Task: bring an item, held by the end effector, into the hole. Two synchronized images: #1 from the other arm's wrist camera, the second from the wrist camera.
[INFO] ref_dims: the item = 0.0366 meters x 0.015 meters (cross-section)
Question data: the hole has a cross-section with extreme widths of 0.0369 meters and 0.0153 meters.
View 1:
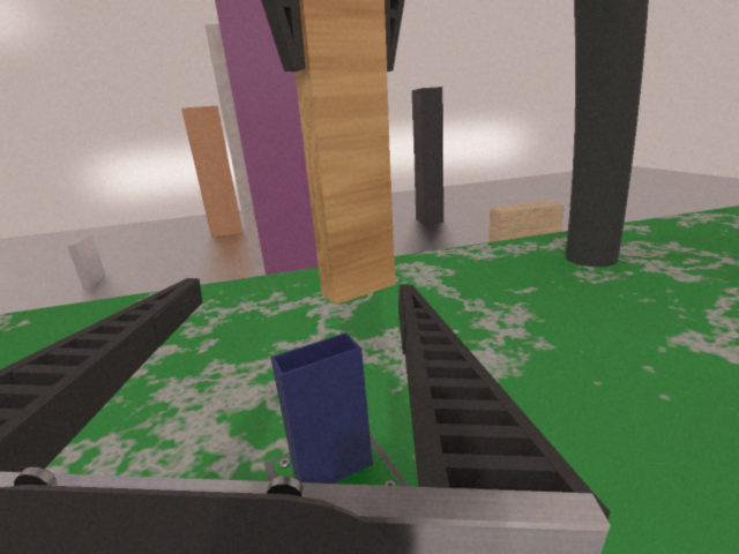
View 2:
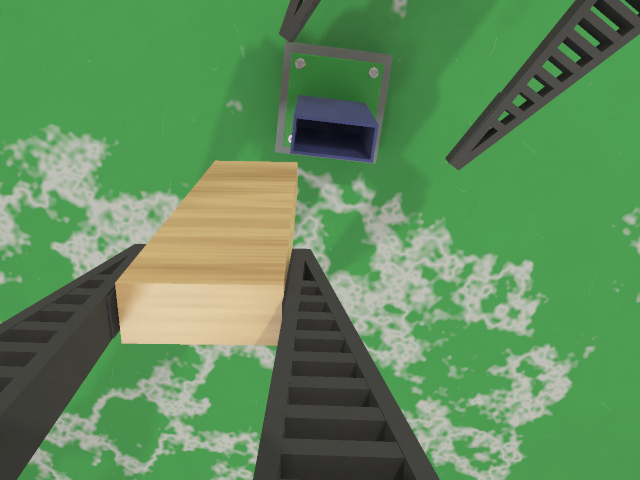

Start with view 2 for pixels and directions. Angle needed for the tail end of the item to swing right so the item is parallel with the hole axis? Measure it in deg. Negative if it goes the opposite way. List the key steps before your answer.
Tip at (256, 177)
50 mm back along its center line: (243, 209)
If it were straight, that would be at (243, 214)
The difference has a component of 0.9 px right
At about 2.74 px/mm, that's 0.9 / 2.74 = 0.3 mm
Its tail end leans asin(0.3 / 50) = 0° that way
Final answer: 0

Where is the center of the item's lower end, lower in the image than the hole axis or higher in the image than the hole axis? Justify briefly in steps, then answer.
Tip at (256, 177), hole at (334, 139)
Gap along the axis ≈ 17.5 mm
Pushed straight in, it lands at (260, 168)
Its miss has a component of 28.8 px down in the image
Scale that way ≈ 2.08 px/mm
Offset = 28.8 / 2.08 = 13.8 mm
Final answer: Lower

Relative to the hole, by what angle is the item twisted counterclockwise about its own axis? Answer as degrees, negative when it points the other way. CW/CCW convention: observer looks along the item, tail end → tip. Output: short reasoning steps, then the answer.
Across its tip, its midline runs from (215, 177) to (297, 178)
Matched to the hole, that would run from (215, 173) to (297, 182)
So it's rolled about 5° counterclockwise
Final answer: 5

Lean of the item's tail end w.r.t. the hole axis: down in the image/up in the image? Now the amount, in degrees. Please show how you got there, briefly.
Tip at (256, 177)
50 mm back along its center line: (243, 209)
If it were straight, that would be at (243, 214)
The difference has a component of 4.9 px up in the image
At about 2.6 px/mm, that's 4.9 / 2.6 = 1.9 mm
Its tail end leans asin(1.9 / 50) = 2° that way, so its tip points down in the image
Final answer: Up, 2 degrees

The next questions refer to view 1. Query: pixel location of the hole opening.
(316, 352)

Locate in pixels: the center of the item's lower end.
(359, 289)

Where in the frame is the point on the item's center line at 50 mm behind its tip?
(351, 195)

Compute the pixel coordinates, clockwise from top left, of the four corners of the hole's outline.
(274, 357), (344, 334), (357, 347), (283, 373)

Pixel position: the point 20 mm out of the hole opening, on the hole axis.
(310, 315)

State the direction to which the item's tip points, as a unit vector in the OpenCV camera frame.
[0.06, 0.91, 0.40]

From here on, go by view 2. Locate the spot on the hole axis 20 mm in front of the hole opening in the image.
(335, 148)

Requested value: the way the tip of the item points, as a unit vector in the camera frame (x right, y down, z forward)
[-0.02, -0.33, 0.94]

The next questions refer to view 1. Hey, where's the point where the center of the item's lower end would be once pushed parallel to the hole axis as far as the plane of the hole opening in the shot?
(361, 318)

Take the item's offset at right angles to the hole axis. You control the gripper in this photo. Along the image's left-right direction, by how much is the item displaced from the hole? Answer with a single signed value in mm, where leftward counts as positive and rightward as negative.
-25.1 mm

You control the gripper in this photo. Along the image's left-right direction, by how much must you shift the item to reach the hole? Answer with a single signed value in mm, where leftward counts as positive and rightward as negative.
+25.1 mm
